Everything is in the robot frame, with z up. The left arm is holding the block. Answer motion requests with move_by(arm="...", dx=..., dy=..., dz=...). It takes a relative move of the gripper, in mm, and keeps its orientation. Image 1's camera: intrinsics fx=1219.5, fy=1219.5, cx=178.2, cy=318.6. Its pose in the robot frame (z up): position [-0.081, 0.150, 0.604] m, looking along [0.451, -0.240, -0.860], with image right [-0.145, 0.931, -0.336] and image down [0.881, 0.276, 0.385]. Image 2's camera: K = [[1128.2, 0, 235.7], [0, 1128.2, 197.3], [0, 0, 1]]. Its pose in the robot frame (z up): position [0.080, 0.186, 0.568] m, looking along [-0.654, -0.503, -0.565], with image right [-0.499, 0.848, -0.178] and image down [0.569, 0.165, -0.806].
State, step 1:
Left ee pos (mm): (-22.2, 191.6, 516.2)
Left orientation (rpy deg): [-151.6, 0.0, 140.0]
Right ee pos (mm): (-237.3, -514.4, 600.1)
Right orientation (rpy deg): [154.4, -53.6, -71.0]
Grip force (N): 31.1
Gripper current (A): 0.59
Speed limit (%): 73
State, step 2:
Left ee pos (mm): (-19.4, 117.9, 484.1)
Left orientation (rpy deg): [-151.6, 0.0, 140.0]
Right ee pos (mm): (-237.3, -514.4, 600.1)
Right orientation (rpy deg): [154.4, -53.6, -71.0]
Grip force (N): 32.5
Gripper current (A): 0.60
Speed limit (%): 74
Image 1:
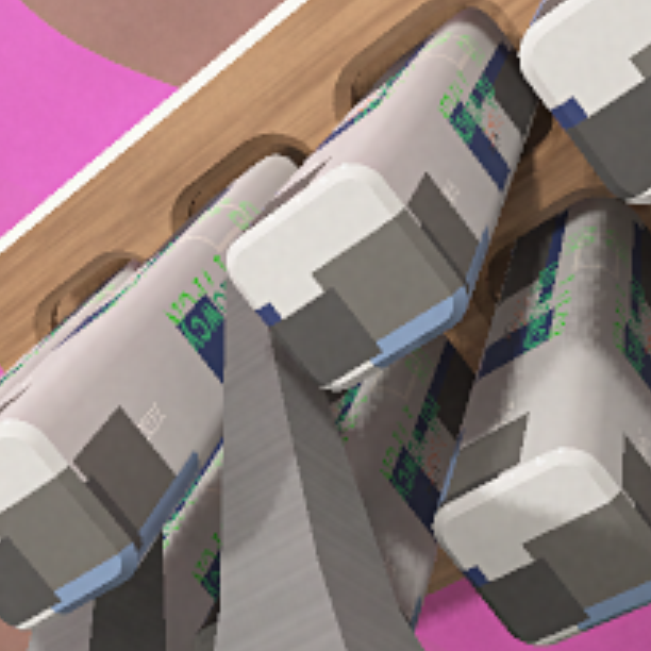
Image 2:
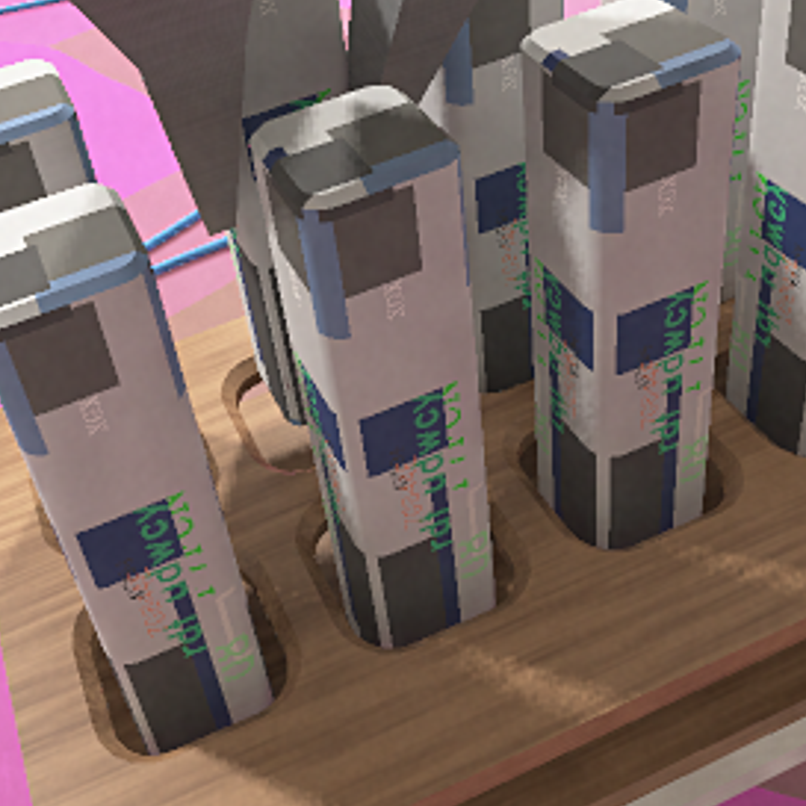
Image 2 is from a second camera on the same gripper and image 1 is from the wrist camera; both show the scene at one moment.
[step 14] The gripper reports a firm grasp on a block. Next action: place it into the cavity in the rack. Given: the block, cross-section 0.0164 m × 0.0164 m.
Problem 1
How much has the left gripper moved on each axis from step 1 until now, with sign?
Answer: (2.8, -73.7, -32.1)
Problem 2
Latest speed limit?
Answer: 74%
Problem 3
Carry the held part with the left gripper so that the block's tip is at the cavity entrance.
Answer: move_by(arm="left", dx=2.3, dy=-0.4, dz=-1.4)
